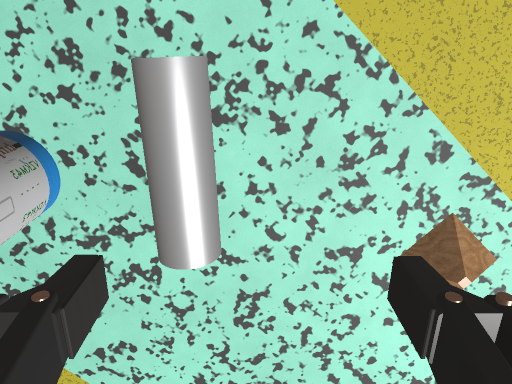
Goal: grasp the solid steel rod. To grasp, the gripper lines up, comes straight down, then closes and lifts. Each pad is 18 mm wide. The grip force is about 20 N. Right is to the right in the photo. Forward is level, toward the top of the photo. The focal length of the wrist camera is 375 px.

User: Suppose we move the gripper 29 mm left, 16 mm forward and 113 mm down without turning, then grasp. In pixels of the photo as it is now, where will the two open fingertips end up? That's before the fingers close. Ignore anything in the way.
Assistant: [121, 155] and [286, 157]

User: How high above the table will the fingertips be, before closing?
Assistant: 9 mm

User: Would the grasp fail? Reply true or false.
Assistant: false
